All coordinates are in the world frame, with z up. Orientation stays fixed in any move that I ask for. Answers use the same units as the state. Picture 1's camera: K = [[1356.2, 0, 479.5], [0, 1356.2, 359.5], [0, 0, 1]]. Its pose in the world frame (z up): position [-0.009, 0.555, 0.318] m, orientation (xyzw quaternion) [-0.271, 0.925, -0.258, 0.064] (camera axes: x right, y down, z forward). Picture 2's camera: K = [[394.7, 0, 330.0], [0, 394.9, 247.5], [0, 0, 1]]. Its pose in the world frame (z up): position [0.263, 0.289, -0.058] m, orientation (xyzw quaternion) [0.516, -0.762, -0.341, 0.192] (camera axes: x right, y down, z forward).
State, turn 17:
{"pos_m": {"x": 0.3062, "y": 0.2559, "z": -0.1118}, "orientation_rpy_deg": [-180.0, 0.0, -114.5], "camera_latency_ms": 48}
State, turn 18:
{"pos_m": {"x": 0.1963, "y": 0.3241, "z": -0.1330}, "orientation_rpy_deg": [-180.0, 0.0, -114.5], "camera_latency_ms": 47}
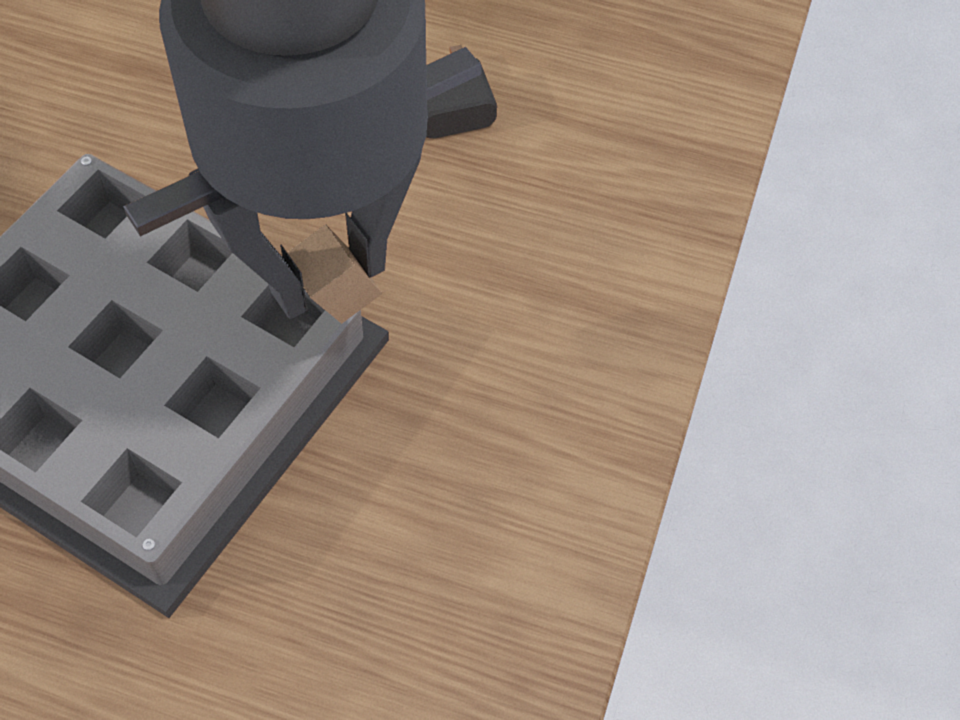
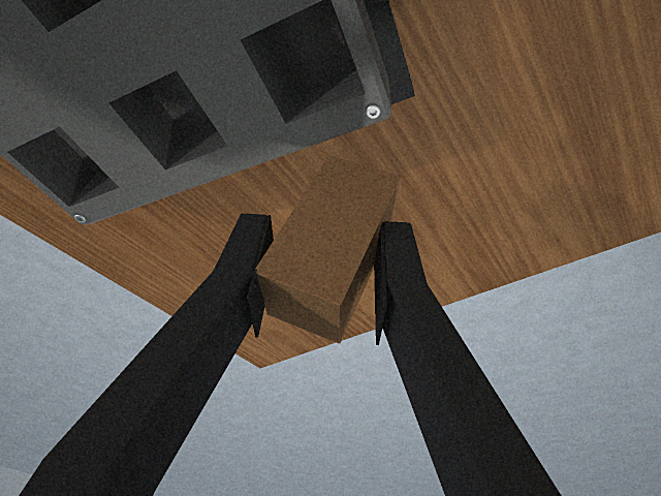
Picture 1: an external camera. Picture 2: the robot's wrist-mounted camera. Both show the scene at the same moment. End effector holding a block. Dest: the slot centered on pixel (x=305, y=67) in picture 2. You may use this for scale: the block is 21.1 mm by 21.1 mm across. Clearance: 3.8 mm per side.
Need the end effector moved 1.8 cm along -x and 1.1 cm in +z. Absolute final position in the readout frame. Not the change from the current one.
{"x": 0.1783, "y": 0.3241, "z": -0.1220}
